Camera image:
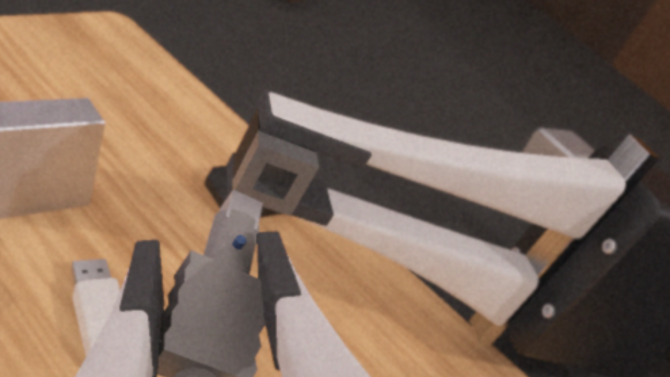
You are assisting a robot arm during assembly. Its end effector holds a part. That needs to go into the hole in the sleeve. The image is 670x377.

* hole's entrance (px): x=275, y=181
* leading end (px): x=241, y=205
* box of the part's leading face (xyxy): [221, 189, 261, 220]
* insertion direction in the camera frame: [-0.07, -0.56, 0.83]
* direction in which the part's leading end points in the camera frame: [0.10, -0.68, 0.73]
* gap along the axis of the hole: 12.7 mm
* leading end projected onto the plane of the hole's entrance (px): x=241, y=179
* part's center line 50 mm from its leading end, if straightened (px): x=238, y=345

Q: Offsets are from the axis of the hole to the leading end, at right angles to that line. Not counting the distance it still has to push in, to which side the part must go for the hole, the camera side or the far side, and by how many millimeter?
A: To the far side, 1.0 mm.

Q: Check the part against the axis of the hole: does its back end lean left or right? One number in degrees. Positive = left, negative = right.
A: +9

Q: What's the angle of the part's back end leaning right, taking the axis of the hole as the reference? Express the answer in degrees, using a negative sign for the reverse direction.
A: -9

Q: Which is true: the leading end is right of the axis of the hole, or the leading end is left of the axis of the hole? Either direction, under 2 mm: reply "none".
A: left

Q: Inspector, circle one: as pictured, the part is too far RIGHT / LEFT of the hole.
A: Left

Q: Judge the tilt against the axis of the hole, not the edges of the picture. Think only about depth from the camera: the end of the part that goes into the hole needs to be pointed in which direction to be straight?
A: Away from the camera

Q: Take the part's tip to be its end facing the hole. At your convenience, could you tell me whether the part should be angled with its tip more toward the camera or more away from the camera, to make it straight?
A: Away

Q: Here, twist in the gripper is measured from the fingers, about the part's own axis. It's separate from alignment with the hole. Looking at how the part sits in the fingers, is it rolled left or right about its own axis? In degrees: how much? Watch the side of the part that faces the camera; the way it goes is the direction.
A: right, 25°
